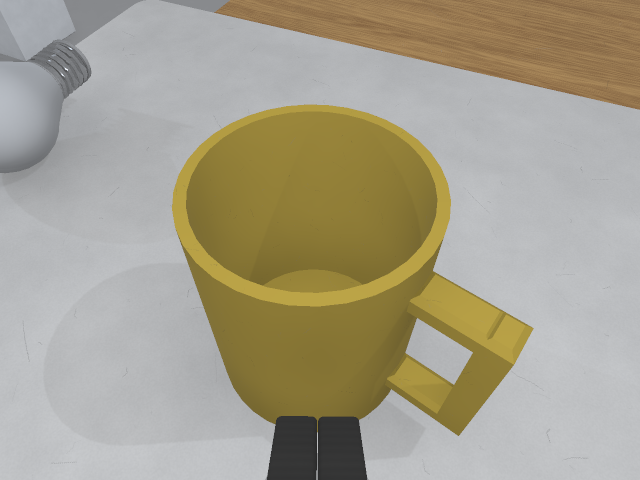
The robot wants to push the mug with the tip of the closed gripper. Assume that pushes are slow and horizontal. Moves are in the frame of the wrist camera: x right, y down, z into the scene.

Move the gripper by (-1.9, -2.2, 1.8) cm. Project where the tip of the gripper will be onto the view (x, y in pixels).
(253, 331)

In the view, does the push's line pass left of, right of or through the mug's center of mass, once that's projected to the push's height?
Left of it

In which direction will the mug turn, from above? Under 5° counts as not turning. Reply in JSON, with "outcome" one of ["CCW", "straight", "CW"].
{"outcome": "CW"}

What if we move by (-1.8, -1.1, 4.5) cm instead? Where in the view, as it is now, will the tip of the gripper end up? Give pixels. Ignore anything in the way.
(267, 347)

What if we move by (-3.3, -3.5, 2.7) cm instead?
(209, 283)

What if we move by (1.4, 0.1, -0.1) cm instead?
(374, 437)

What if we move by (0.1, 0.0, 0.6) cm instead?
(319, 423)

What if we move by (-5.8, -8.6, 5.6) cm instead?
(161, 137)
